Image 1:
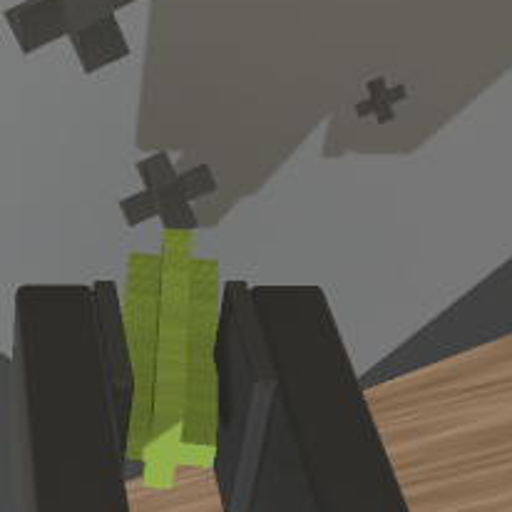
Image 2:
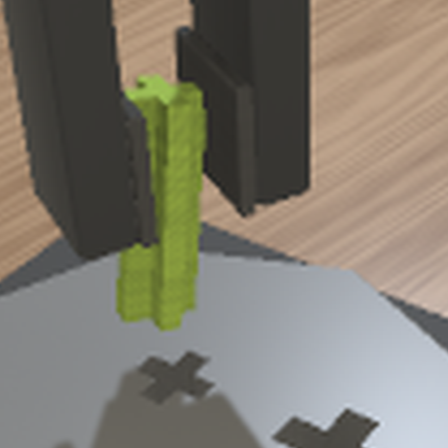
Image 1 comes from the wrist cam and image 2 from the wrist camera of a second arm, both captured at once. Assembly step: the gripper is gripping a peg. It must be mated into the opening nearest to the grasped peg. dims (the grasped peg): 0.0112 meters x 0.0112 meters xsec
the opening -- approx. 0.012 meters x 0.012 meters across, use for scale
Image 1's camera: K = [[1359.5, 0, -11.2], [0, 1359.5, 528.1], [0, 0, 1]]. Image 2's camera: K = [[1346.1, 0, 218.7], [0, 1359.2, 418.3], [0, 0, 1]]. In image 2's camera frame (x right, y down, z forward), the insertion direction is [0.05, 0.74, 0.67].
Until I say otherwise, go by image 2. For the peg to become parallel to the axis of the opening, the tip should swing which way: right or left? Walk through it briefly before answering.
Tip at (156, 311)
30 mm back along its center line: (162, 116)
If it were straight, that would be at (137, 130)
The difference has a component of 26.4 px right
At about 7.49 px/mm, that's 26.4 / 7.49 = 3.5 mm
Its tail end leans asin(3.5 / 30) = 7° that way, so its tip points left
Answer: Right
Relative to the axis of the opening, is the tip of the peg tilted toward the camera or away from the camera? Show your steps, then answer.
If it were straight, the peg would be seen about 52° from end-on
It's seen about 60° from end-on
Its tail end leans 60 - 52 = 8° away from the camera, so its tip points toward the camera
Answer: Toward
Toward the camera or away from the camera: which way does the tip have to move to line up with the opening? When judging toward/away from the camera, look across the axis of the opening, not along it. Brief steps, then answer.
Image 2: tip at (156, 311), opening at (175, 376)
Image 1: tip at (172, 266), opening at (167, 195)
Let g be the gap along the axis, d the offset away from image 2's camera, and s the offset to the right in image 2
s ≈ -1.8 mm
In image 2 it looks 9.8 mm out along the axis: 0.76 g + 0.65 d = 9.8
In image 1 it looks -1.7 mm across the axis (right is positive): -0.64 d - 0.77 s = -1.7
Solving: g = 8.8 mm, d = 4.8 mm
Answer: Toward
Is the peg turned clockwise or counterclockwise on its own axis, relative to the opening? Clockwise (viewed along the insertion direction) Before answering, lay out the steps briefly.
Across its tip, its midline runs from (120, 318) to (190, 305)
Matched to the opening, that would run from (131, 325) to (179, 297)
So it's rolled about 28° clockwise
Answer: Clockwise
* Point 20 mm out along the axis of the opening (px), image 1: (190, 280)
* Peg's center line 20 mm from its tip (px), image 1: (167, 370)
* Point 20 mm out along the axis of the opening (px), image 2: (164, 266)
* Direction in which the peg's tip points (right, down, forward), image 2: [-0.05, 0.82, 0.56]
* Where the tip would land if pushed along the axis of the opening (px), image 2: (161, 357)
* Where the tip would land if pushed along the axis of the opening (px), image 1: (163, 230)
